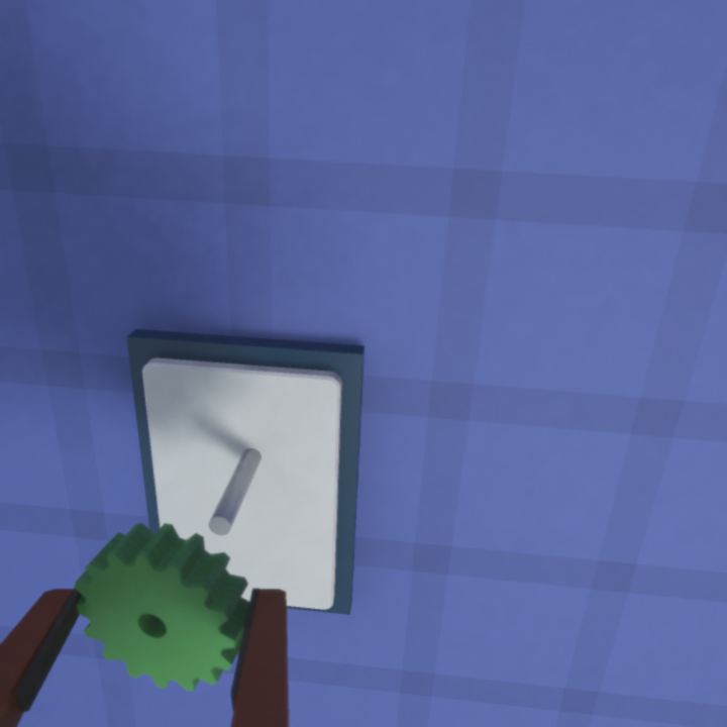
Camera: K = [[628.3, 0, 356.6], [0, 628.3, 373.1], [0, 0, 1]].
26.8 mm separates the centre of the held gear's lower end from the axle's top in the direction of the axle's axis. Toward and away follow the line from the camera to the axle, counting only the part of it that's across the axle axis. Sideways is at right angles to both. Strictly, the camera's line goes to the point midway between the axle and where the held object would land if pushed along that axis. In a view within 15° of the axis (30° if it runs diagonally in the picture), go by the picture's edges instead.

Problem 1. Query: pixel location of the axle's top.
(219, 526)
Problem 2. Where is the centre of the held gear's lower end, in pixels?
(176, 590)
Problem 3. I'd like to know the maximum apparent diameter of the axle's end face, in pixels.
23
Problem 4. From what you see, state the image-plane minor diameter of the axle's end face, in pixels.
18
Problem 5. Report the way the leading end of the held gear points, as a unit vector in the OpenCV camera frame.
[0.23, -0.40, 0.89]
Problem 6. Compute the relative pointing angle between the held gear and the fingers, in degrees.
14
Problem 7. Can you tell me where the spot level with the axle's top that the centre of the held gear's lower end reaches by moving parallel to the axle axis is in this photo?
(214, 512)
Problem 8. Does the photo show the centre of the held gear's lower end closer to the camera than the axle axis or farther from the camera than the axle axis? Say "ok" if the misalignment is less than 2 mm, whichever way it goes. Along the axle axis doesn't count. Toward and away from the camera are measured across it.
closer
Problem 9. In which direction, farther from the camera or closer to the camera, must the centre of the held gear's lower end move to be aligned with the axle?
farther
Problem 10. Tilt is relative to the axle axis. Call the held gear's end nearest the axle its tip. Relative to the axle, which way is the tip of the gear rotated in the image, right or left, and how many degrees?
Right, 7 degrees
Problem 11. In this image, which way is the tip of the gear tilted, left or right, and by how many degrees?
Right, 7 degrees
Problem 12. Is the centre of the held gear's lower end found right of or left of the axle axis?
left
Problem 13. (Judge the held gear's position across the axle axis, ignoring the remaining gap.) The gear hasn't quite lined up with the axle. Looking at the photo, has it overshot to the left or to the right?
It has overshot to the left.
